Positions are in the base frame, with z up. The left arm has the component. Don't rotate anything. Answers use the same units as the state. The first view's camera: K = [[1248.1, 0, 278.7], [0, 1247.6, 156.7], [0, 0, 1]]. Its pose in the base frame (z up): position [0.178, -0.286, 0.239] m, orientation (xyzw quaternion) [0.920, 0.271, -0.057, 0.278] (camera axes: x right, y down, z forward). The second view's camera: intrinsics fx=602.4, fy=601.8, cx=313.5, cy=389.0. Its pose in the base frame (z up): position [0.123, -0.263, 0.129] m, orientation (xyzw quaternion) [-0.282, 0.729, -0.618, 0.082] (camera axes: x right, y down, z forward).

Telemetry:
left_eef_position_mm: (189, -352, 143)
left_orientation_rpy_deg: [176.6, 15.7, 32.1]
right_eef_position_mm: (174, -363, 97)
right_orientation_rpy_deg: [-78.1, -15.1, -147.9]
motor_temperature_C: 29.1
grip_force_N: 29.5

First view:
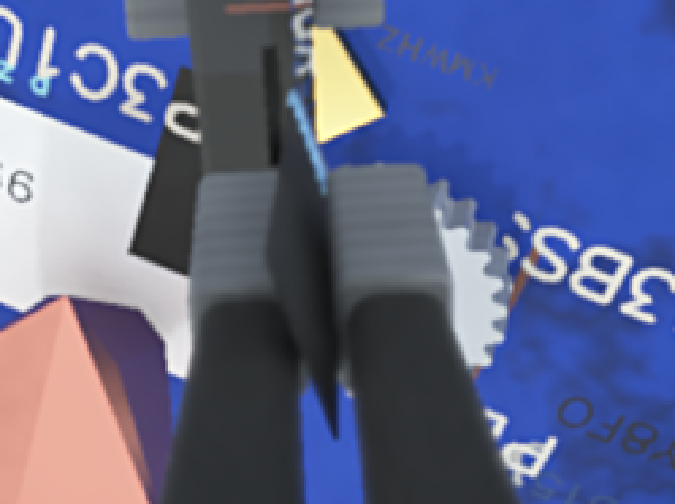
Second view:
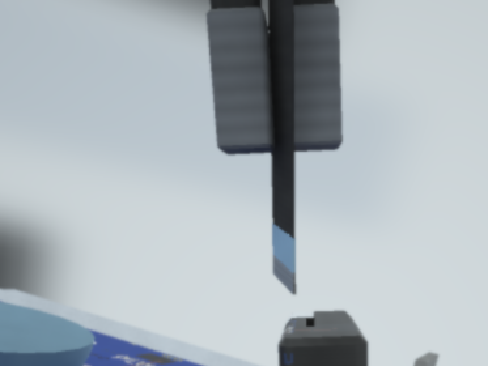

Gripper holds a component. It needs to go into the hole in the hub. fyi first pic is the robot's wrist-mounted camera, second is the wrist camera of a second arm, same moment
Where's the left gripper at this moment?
(189, -352, 143)
